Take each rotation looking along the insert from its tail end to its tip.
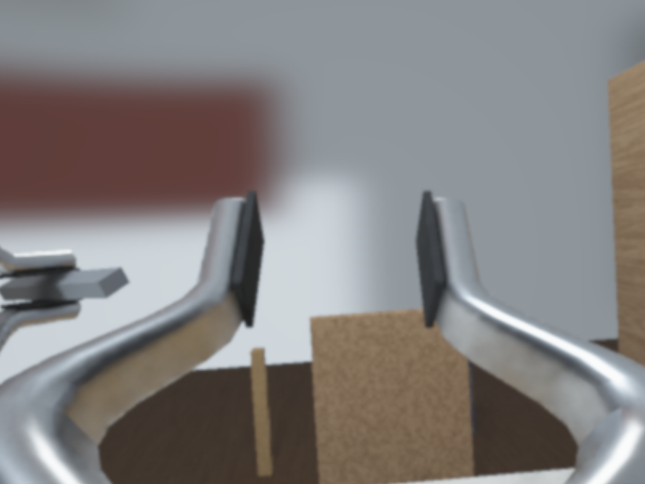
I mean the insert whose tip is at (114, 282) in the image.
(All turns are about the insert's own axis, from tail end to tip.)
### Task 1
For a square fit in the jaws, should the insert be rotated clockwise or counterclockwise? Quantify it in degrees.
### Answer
25° counterclockwise

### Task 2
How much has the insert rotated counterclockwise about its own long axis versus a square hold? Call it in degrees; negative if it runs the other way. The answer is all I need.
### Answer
-25
